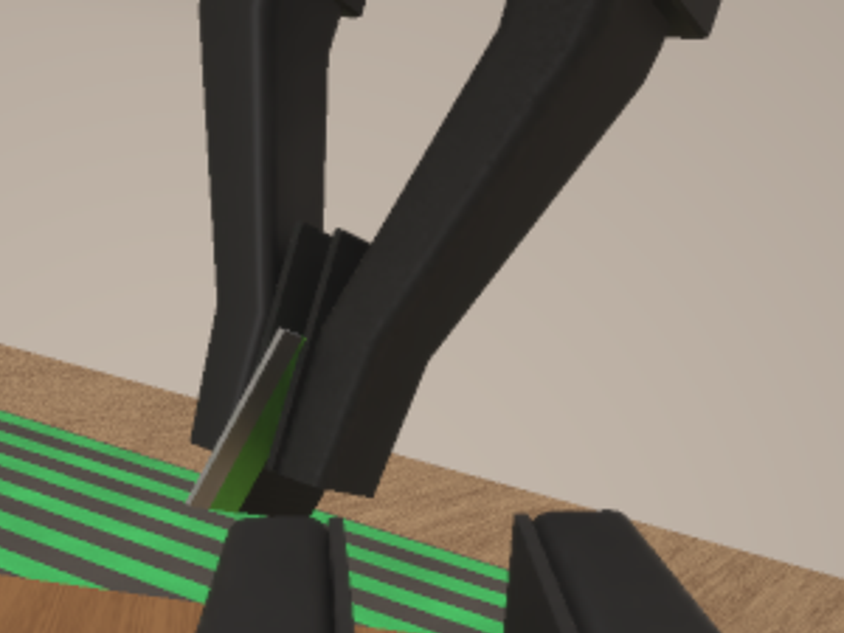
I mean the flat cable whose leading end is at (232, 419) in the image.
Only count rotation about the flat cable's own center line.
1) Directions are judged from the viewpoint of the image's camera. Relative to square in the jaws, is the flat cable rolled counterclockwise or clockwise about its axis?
clockwise
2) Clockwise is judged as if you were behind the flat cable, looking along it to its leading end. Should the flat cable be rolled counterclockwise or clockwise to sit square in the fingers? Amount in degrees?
clockwise, 16°
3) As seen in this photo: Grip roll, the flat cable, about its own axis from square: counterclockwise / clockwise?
clockwise
